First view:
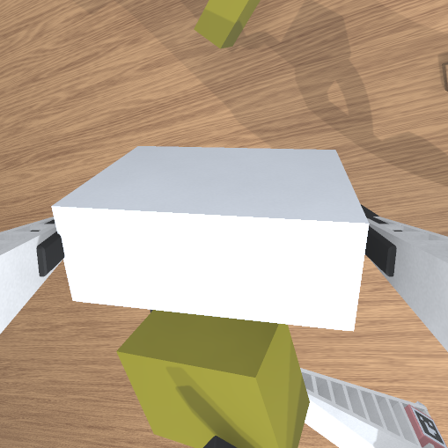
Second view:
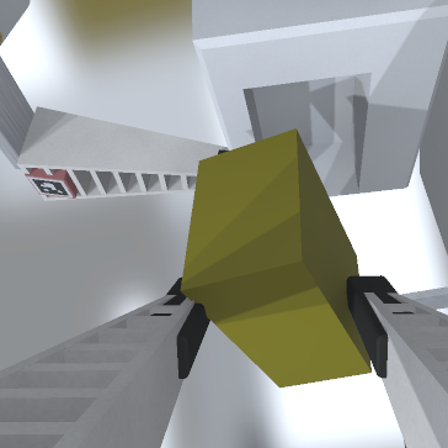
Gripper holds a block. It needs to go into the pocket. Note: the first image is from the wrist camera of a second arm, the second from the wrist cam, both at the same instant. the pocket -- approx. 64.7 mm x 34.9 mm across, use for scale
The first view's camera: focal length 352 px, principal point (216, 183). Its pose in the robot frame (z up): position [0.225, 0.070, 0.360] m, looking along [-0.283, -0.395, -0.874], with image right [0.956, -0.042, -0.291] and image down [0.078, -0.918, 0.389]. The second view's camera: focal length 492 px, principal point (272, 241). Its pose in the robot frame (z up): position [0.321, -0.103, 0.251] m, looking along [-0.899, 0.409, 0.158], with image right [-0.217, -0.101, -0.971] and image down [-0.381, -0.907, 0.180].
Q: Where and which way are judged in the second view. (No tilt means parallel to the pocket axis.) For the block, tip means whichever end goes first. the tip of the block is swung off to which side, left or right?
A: right
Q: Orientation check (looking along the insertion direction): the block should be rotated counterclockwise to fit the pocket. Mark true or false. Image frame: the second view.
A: False
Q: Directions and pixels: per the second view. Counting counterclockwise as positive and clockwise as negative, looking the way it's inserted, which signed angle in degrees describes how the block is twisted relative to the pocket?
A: 16°
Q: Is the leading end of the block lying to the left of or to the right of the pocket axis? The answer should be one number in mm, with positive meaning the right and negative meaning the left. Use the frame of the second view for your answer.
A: -10.0
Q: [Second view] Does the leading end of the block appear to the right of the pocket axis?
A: no
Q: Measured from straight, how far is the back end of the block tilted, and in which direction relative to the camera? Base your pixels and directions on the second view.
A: 16°, toward the camera
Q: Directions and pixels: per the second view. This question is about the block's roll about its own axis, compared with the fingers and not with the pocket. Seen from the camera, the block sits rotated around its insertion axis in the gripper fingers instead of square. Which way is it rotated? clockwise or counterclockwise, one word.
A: counterclockwise
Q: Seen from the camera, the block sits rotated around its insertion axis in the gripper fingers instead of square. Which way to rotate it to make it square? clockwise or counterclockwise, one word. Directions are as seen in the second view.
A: clockwise
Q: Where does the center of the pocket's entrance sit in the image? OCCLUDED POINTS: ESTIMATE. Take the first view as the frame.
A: (201, 265)
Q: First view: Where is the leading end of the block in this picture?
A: (197, 332)
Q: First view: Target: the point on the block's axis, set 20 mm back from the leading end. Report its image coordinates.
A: (213, 373)
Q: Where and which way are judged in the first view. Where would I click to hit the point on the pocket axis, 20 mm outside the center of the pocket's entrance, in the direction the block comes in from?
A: (203, 308)
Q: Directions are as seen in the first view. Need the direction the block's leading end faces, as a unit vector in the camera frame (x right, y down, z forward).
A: [-0.29, -0.92, -0.26]
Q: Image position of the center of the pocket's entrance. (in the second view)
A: (310, 149)
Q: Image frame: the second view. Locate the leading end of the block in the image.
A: (286, 213)
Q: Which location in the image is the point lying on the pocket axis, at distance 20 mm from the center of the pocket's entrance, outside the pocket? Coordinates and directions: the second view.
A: (317, 202)
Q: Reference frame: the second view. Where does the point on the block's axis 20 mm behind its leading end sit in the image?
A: (287, 264)
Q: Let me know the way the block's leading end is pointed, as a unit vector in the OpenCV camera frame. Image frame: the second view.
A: [0.00, -0.78, 0.63]
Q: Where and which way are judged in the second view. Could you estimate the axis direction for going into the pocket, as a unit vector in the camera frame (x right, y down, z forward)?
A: [-0.07, -0.91, 0.40]
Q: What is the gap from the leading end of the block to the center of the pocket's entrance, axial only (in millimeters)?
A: 22.5
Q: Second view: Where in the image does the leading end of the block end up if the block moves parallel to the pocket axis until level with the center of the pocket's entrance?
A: (280, 152)
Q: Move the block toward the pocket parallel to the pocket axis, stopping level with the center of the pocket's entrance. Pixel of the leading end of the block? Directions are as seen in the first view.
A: (194, 282)
